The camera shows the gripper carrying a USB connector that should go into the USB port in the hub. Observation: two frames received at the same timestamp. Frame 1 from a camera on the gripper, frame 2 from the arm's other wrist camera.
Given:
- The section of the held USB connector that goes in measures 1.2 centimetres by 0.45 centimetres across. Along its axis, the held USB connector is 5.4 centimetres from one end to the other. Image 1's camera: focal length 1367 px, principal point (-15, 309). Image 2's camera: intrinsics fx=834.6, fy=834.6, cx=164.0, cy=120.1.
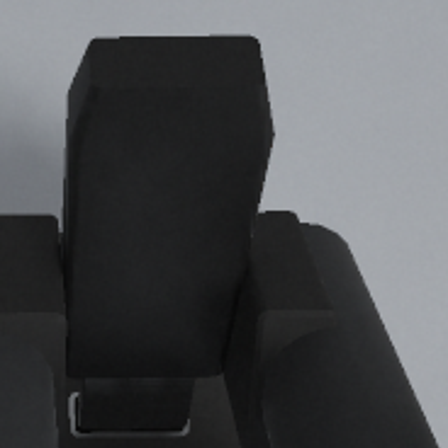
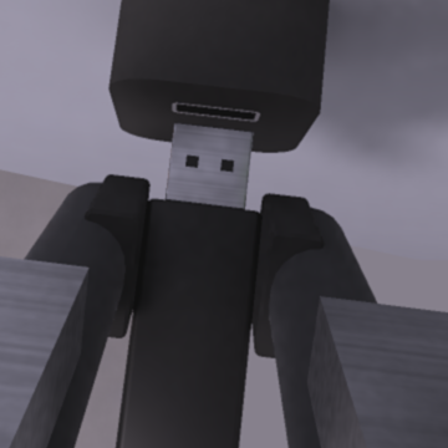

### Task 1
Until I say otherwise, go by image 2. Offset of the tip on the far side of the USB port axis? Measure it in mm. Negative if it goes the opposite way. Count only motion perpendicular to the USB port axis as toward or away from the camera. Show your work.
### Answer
Image 2: tip at (213, 129), USB port at (215, 111)
Image 1: tip at (131, 412), USB port at (128, 414)
Let g be the gap along the axis, d the offset away from image 2's camera, and s the offset to the right in image 2
s ≈ 0.0 mm
In image 2 it looks 2.7 mm out along the axis: 0.97 g + 0.25 d = 2.7
In image 1 it looks 0.3 mm out along the axis: 0.5 g + 0.85 d - 0.16 s = 0.3
Solving: g = 3.2 mm, d = -1.5 mm
So: -1.5

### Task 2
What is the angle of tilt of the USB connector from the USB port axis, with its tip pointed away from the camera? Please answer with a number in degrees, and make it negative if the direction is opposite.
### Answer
-2
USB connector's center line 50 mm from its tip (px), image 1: (172, 92)
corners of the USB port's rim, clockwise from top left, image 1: (74, 396), (180, 395), (184, 432), (75, 433)
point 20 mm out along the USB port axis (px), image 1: (141, 317)
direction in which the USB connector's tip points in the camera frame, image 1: [0.02, 0.60, 0.80]
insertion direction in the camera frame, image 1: [0.02, 0.56, 0.83]
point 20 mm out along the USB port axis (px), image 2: (201, 239)
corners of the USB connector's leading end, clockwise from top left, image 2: (174, 121), (253, 131), (251, 136), (174, 127)
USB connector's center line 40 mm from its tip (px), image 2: (182, 399)
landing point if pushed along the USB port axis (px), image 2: (215, 109)
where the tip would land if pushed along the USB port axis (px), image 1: (130, 425)

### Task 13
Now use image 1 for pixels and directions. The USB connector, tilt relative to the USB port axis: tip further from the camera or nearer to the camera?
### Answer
nearer

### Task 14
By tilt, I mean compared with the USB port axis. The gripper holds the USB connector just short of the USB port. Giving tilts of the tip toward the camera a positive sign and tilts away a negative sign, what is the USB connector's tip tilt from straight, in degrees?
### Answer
+2°
